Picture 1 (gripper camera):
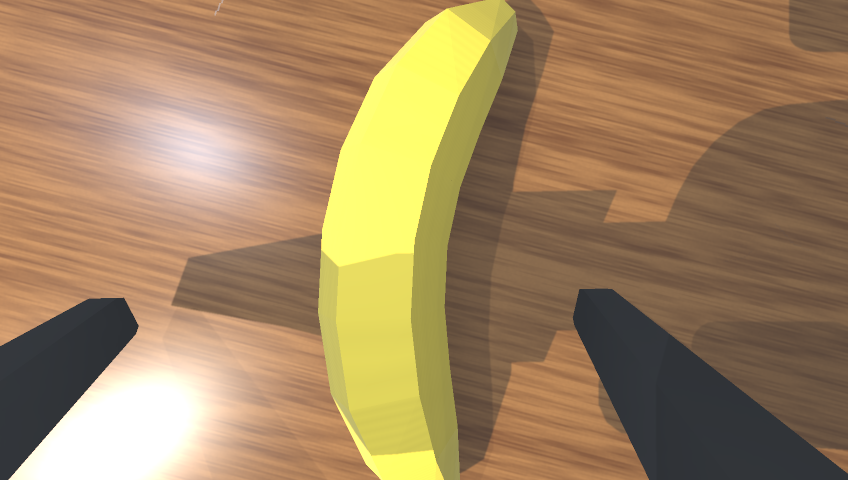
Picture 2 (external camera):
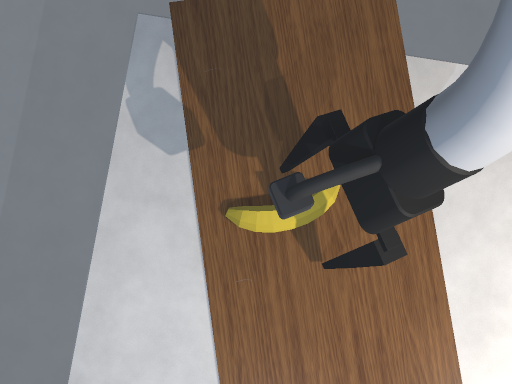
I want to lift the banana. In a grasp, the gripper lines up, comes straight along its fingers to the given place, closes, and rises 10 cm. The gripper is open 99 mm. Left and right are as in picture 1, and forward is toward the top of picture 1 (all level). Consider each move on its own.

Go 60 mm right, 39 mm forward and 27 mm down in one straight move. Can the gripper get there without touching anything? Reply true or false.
false

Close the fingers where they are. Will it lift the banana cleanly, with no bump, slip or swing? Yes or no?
Yes

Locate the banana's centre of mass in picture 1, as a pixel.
(406, 240)

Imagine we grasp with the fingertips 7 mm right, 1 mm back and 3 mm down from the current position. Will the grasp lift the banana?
Yes.

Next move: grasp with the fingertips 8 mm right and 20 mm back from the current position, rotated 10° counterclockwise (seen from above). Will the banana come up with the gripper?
Yes.

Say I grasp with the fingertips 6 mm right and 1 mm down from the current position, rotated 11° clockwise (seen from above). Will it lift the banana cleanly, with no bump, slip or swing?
Yes
